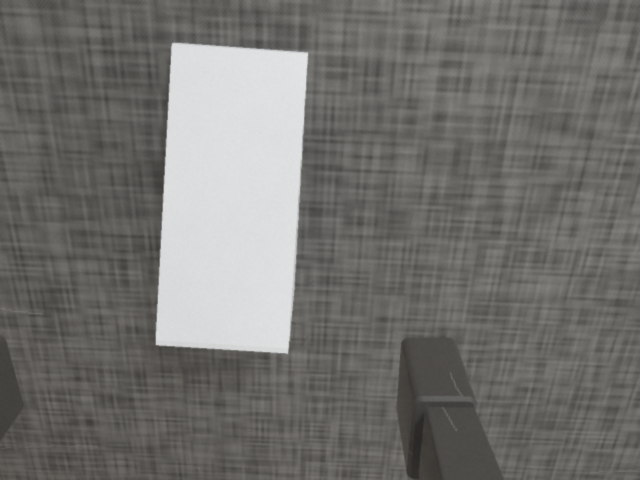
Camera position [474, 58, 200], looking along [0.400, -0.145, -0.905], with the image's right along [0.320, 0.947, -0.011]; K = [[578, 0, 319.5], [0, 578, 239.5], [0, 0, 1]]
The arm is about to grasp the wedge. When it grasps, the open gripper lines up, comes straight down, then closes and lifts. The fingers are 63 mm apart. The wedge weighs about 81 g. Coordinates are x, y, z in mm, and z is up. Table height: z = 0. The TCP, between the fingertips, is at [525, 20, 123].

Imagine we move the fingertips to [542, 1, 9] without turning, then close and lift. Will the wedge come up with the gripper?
Yes
